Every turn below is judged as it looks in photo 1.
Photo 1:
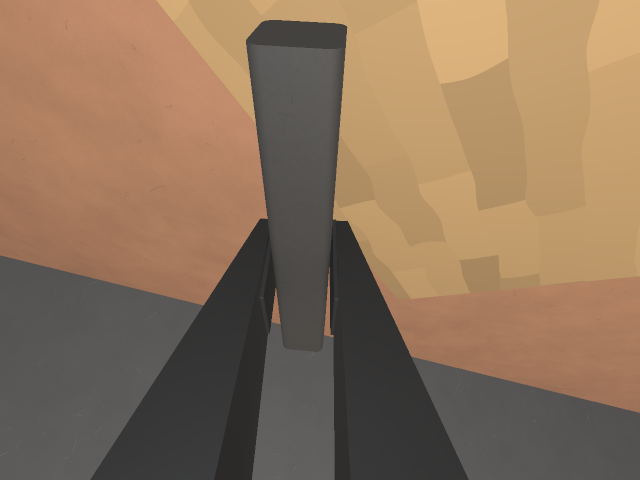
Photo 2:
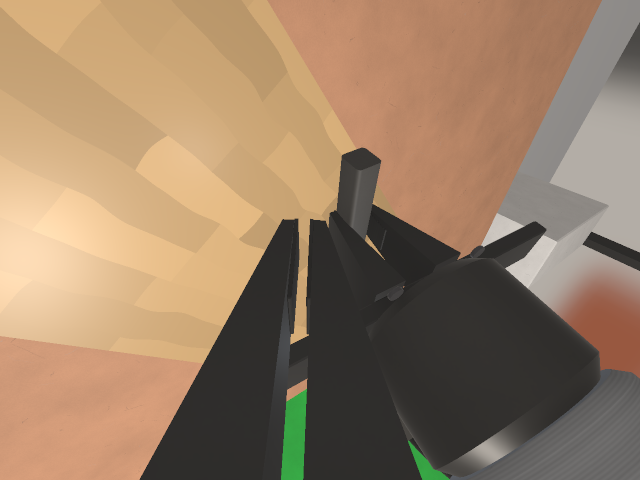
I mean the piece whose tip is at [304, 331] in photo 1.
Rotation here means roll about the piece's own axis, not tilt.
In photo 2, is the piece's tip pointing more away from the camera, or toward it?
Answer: toward

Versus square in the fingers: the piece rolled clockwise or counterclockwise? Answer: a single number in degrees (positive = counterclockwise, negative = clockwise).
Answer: -4.7
